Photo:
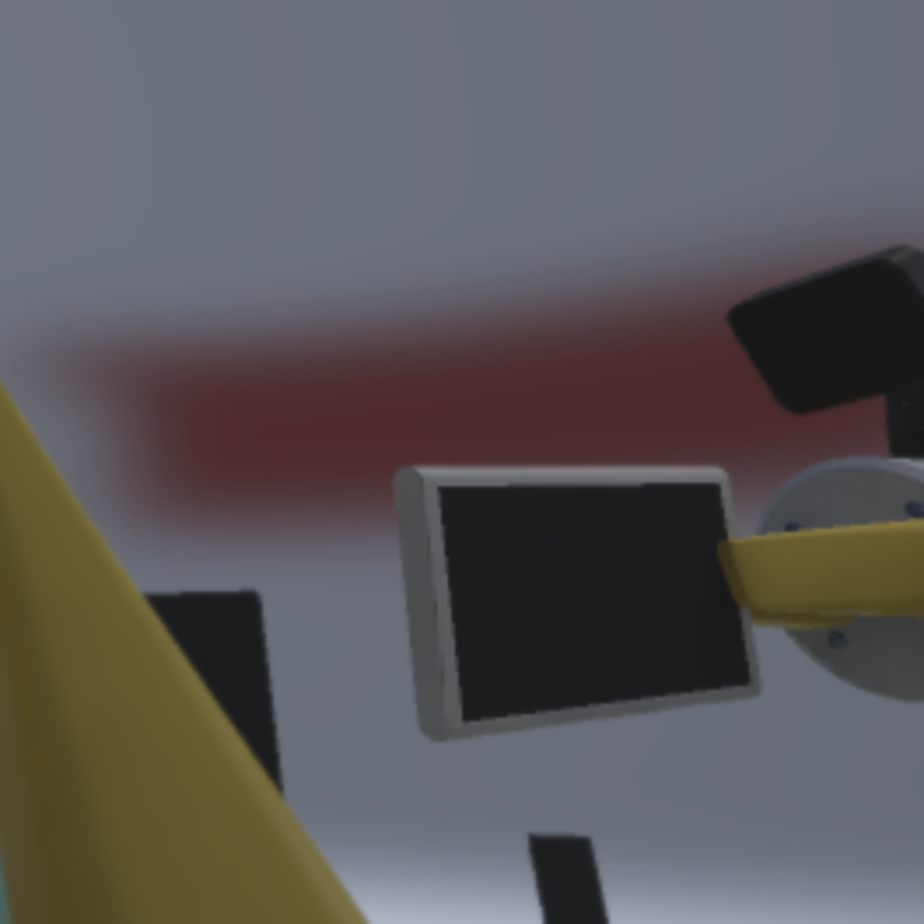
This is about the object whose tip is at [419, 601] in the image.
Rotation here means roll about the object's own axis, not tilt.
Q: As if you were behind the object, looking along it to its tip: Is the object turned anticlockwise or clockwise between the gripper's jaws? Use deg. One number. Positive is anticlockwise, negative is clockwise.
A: 13
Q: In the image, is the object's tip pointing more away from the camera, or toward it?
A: Toward
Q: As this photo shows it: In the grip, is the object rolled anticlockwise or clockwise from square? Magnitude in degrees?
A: Clockwise, 13°
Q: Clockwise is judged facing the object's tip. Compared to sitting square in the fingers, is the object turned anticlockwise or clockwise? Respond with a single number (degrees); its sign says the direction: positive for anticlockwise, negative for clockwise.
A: -13
